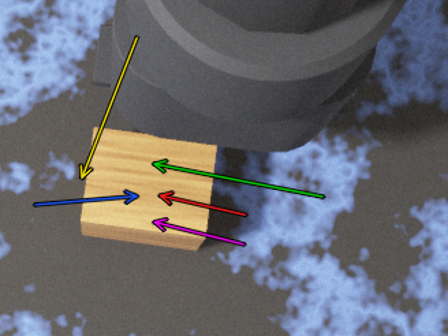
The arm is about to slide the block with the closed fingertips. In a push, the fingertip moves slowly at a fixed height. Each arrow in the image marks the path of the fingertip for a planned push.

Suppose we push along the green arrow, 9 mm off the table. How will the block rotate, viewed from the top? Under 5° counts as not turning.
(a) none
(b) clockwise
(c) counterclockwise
c
